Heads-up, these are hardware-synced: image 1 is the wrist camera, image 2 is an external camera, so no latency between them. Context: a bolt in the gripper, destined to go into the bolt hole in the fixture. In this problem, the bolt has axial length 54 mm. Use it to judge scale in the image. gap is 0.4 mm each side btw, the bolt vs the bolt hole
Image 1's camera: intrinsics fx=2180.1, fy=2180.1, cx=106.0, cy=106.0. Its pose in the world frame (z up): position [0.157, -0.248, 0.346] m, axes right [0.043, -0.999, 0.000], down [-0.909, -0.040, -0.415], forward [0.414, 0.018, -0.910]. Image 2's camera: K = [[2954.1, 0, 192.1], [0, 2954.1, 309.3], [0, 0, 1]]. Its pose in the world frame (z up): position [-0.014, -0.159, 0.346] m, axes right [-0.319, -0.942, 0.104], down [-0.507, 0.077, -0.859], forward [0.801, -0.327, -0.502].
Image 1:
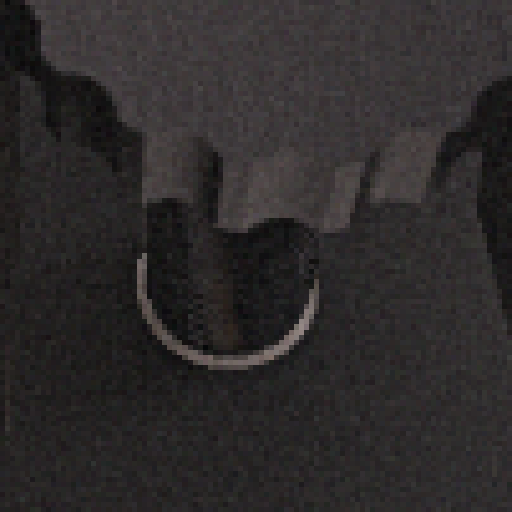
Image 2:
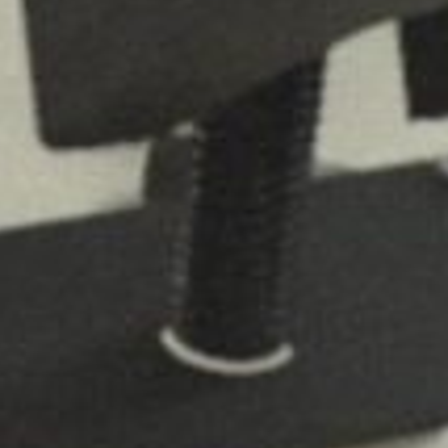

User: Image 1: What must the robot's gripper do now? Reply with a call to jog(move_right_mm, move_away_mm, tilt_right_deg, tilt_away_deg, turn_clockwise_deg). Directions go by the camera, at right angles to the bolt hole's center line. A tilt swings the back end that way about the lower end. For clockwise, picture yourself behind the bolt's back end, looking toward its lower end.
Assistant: jog(0.0, 0.1, 0, 0, 0)
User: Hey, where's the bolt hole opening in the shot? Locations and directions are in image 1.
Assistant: [227, 279]
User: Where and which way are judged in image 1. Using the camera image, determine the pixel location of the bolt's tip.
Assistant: [228, 280]
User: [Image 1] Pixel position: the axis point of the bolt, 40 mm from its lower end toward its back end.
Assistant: [266, 21]
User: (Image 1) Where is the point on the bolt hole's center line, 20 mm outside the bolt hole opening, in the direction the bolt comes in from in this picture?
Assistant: [244, 168]
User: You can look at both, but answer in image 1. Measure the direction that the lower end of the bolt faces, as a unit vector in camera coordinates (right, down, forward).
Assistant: [0.00, 0.41, 0.91]
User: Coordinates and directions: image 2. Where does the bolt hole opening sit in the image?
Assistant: [228, 335]
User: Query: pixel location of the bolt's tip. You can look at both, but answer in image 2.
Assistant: [228, 334]
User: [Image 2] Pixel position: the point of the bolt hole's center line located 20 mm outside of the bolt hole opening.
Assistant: [252, 148]
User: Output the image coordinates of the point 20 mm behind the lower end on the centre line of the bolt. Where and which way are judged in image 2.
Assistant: [252, 147]
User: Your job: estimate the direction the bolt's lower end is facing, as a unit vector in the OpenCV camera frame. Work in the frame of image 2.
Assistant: [-0.10, 0.86, 0.50]
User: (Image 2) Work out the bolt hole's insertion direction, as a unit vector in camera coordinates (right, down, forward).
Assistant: [-0.10, 0.86, 0.50]
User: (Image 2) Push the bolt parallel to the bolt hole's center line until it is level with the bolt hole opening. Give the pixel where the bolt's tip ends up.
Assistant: [228, 335]
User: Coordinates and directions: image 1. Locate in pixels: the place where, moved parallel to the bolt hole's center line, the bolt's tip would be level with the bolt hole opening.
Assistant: [227, 280]
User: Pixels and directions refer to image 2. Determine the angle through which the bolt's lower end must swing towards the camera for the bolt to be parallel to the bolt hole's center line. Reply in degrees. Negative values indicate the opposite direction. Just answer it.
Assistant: 0
